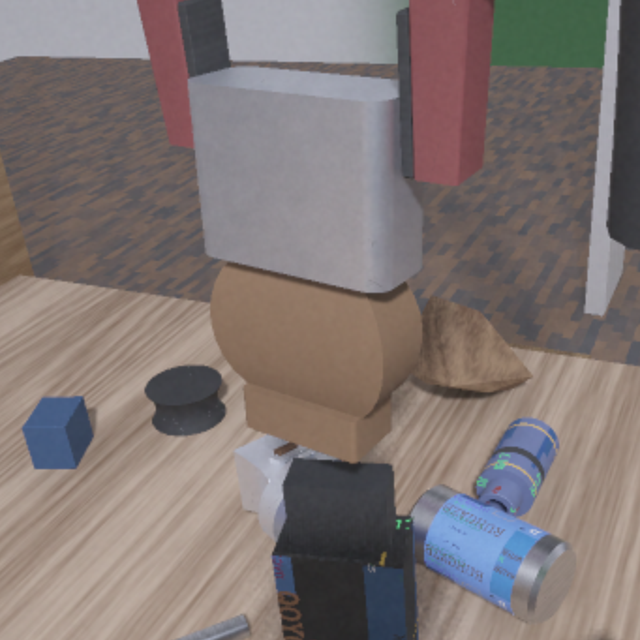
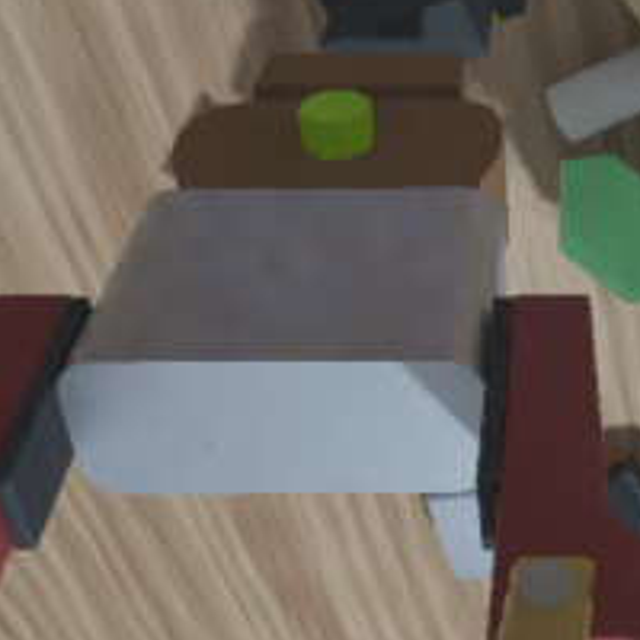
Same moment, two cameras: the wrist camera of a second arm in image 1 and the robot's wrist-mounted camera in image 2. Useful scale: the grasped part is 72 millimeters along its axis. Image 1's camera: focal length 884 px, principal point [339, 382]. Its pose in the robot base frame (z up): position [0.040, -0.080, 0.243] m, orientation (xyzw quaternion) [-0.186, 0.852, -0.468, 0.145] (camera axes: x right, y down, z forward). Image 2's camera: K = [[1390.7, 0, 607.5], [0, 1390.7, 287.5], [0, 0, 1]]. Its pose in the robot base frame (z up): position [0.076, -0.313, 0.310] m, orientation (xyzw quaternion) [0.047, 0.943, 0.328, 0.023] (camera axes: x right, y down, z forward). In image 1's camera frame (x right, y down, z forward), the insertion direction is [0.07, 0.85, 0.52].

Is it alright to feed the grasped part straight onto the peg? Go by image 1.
Not yet. Swing the grasped part's back end 3° left, pivoting on its leading end. Roll it 21° counterclockwise, as seen from its back end. Move the grasped part 3.3 mm right and 0.7 mm to the near side. Then slide it straight on.
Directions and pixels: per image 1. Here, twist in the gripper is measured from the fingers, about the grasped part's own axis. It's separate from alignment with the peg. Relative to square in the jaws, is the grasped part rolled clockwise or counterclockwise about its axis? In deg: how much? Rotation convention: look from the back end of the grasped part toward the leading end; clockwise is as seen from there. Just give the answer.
0°
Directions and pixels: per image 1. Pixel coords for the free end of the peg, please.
[338, 474]
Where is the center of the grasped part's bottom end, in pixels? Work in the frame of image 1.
[318, 428]
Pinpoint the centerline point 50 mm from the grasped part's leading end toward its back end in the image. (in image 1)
[308, 203]
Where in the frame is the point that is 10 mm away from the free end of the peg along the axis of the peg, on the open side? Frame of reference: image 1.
[334, 437]
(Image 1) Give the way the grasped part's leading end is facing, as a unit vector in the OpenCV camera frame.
[0.03, 0.87, 0.49]
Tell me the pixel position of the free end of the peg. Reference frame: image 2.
[402, 50]
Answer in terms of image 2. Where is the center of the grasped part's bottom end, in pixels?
[371, 100]
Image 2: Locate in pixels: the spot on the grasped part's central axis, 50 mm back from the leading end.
[314, 304]
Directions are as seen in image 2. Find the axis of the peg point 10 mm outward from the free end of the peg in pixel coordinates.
[393, 84]
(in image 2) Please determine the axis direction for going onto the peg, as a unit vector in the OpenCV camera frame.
[0.01, -0.62, 0.78]
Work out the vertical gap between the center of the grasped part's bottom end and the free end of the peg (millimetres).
12.3 mm
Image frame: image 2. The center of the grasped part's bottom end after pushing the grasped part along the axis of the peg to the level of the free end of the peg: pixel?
[383, 58]
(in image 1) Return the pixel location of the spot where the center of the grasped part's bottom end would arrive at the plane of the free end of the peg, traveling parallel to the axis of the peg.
[323, 474]
